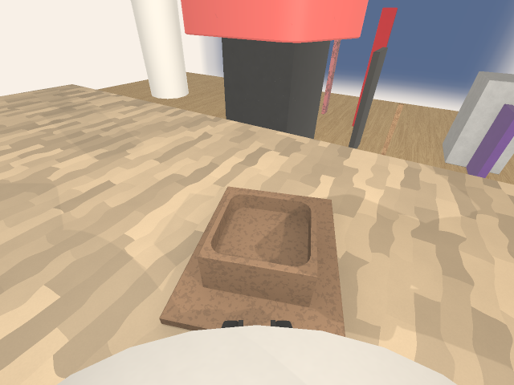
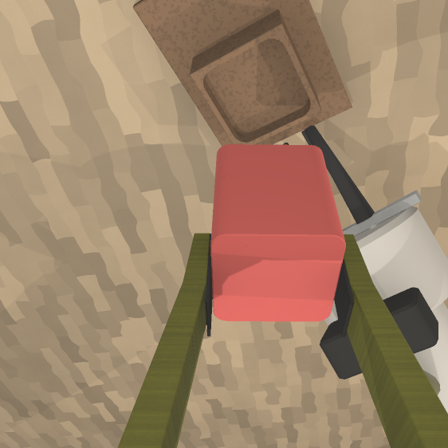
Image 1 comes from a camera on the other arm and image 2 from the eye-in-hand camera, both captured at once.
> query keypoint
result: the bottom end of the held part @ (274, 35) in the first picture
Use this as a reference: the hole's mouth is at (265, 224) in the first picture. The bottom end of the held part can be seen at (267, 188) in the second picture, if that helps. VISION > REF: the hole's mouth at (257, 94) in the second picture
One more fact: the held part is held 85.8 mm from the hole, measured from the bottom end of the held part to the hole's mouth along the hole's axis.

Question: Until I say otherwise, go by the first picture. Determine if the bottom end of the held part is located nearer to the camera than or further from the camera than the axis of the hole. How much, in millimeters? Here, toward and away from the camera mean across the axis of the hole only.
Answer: 3 mm nearer
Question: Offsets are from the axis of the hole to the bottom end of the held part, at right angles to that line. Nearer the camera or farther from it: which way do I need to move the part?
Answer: Farther from it.
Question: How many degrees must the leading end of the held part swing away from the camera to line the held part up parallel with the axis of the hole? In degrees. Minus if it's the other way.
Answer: 0
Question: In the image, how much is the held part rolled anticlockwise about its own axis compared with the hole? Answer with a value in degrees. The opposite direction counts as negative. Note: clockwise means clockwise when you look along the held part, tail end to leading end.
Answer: -29
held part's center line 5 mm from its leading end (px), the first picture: (275, 16)
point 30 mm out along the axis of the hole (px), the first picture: (267, 177)
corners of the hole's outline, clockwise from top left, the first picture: (233, 192), (311, 203), (310, 269), (206, 251)
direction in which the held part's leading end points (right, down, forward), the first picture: [-0.02, 0.81, 0.58]
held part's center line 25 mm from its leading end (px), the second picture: (270, 226)
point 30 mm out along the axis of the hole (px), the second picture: (259, 119)
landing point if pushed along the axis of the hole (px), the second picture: (260, 99)
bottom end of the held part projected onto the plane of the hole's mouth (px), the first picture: (264, 228)
